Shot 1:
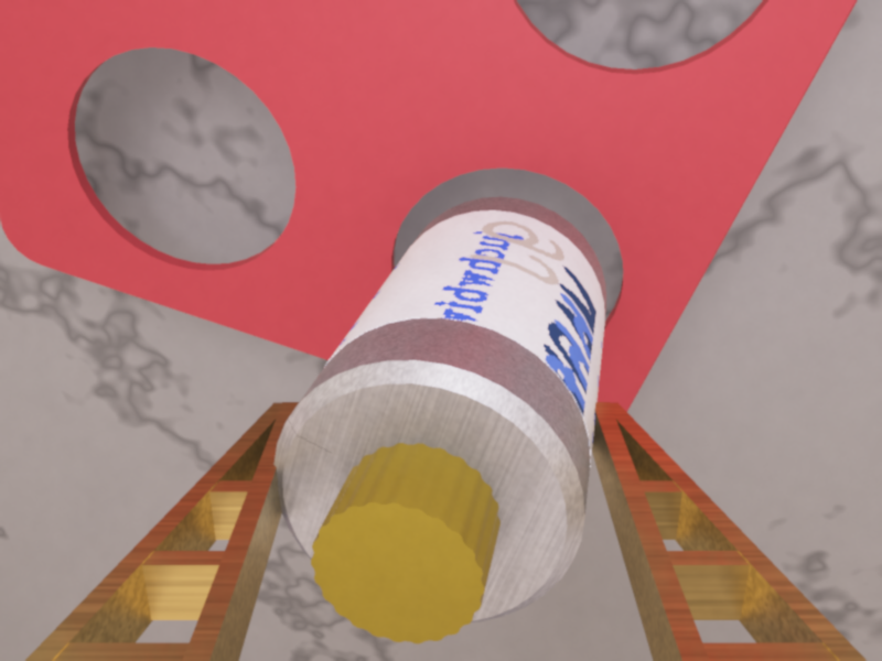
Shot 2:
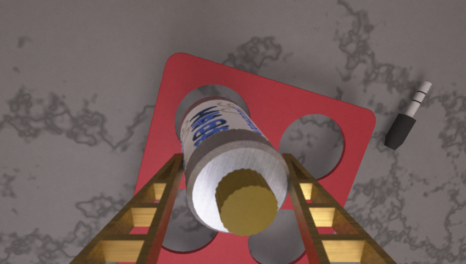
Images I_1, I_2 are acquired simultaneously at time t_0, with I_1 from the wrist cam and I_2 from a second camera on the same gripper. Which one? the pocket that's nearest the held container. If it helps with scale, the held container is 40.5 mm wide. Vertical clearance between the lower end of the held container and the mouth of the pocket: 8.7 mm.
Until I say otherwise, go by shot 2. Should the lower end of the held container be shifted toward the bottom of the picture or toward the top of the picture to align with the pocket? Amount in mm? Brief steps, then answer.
Leading end at (214, 128), pocket at (213, 123)
Gap along the axis ≈ 8.7 mm
Pushed straight in, it lands at (212, 125)
Its miss has a component of 2.2 px toward the bottom of the picture
Scale that way ≈ 1.56 px/mm
Offset = 2.2 / 1.56 = 1.4 mm
So: up, 1.4 mm

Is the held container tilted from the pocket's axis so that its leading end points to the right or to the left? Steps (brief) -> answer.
Leading end at (214, 128)
50 mm back along its center line: (230, 166)
If it were straight, that would be at (224, 151)
The difference has a component of 6.0 px to the right
At about 2.26 px/mm, that's 6.0 / 2.26 = 2.7 mm
Its tail end leans asin(2.7 / 50) = 3° that way, so its leading end points to the left
So: left

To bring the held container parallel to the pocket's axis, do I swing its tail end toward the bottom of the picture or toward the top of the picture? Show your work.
Leading end at (214, 128)
50 mm back along its center line: (230, 166)
If it were straight, that would be at (224, 151)
The difference has a component of 15.0 px toward the bottom of the picture
At about 2.18 px/mm, that's 15.0 / 2.18 = 6.9 mm
Its tail end leans asin(6.9 / 50) = 8° that way, so its leading end points toward the top of the picture
So: up

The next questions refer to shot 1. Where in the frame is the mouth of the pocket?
(505, 277)

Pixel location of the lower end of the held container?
(503, 293)

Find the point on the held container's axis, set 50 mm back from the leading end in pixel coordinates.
(453, 423)

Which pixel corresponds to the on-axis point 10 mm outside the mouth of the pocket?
(500, 302)

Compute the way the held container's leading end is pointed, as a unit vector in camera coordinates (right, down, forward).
[0.20, -0.43, 0.88]

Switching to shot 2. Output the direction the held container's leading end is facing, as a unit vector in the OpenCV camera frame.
[-0.20, -0.35, 0.91]

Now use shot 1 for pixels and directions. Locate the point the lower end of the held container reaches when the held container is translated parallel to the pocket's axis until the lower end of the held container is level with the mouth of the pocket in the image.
(507, 271)

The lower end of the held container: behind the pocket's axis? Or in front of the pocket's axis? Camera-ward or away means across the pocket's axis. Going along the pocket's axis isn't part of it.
in front
